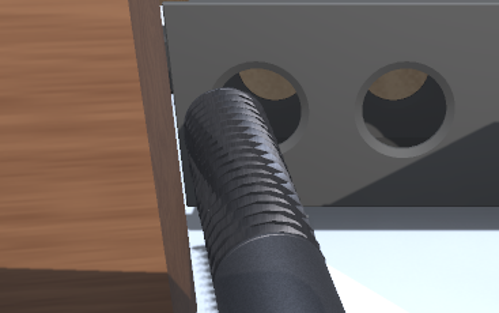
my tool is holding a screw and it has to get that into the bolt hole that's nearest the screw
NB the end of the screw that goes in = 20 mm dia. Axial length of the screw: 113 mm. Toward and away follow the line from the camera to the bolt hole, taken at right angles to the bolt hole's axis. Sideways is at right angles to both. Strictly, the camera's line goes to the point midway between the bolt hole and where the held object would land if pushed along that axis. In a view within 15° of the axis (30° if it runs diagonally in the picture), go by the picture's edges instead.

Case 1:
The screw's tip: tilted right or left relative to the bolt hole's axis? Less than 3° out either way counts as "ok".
Left
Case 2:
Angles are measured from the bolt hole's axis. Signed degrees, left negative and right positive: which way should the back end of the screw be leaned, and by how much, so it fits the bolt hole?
-17°
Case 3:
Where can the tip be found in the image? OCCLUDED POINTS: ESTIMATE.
(224,124)
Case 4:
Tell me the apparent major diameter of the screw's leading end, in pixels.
77 px
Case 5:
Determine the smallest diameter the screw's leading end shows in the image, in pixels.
69 px
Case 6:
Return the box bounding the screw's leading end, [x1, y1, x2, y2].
[185, 88, 262, 158]
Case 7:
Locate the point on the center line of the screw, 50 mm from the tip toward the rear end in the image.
(261,248)
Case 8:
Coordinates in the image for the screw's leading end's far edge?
(213,156)
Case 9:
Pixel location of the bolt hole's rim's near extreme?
(273,73)
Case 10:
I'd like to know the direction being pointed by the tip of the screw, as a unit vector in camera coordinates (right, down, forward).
[-0.27, -0.57, 0.78]
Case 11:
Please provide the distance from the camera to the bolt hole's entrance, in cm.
17.7 cm
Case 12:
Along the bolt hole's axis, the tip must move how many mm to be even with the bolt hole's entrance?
9.7 mm
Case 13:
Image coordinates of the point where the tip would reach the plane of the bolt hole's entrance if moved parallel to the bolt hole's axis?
(230,110)
